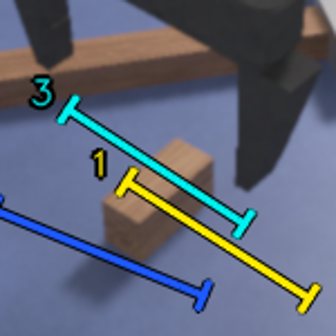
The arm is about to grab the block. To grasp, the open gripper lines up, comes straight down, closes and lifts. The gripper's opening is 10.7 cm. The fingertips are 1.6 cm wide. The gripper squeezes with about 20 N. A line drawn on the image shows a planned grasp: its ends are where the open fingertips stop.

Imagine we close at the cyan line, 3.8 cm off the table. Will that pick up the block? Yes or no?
No
